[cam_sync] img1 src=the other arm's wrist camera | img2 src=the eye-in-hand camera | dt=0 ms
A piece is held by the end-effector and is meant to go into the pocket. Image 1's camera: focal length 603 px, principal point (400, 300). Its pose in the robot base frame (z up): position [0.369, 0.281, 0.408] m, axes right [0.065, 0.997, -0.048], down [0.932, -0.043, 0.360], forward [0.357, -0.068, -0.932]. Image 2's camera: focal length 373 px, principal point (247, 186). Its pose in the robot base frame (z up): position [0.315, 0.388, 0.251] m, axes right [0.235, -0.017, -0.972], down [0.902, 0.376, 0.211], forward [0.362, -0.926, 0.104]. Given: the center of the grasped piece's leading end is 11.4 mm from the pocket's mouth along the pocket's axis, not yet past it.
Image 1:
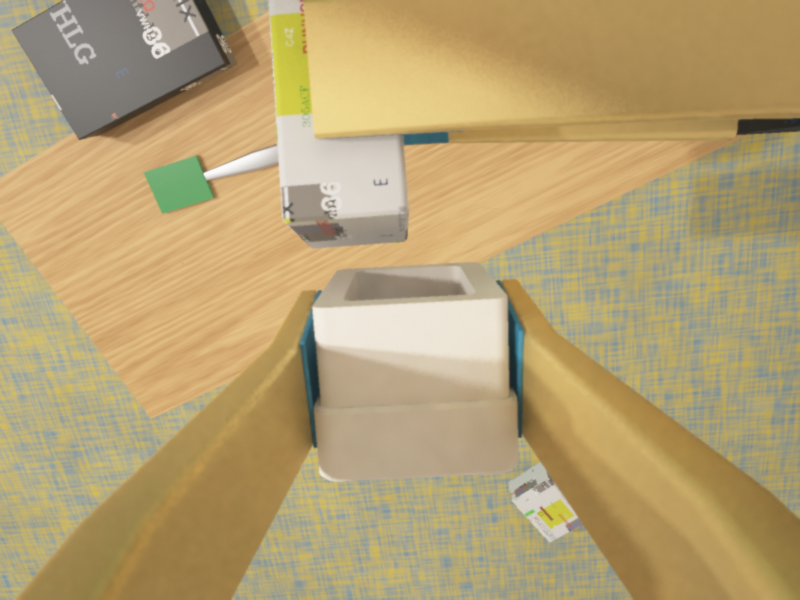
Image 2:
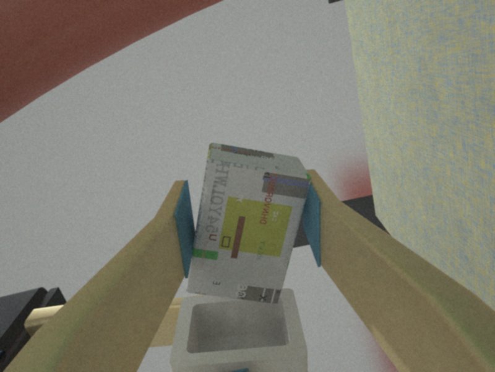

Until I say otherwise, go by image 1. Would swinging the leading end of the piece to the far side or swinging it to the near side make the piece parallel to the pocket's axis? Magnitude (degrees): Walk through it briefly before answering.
If it were straight, the piece would be seen about 85° from end-on
It's seen about 100° from end-on
Its rear end leans 100 - 85 = 15° to the far side, so its leading end points to the near side
Final answer: 15° to the far side
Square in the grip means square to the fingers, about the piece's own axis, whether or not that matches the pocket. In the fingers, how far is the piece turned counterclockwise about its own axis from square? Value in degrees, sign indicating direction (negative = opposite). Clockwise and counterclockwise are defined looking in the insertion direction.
1
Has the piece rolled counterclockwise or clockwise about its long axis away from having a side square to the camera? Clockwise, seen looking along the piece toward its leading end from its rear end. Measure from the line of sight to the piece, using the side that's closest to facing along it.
Clockwise
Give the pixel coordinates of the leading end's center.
(352, 233)
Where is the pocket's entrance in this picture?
(408, 281)
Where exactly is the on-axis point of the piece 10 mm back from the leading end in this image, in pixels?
(349, 188)
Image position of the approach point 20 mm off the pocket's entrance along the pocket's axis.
(403, 190)
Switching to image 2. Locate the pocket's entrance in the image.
(237, 322)
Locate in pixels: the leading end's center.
(232, 280)
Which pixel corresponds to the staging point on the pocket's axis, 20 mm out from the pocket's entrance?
(233, 279)
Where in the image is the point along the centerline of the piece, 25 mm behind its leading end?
(243, 225)
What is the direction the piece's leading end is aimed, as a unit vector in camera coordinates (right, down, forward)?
[-0.19, 0.92, 0.34]
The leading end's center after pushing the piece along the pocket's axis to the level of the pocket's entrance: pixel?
(234, 303)
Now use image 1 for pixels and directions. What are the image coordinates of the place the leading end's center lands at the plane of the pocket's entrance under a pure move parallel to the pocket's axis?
(356, 284)
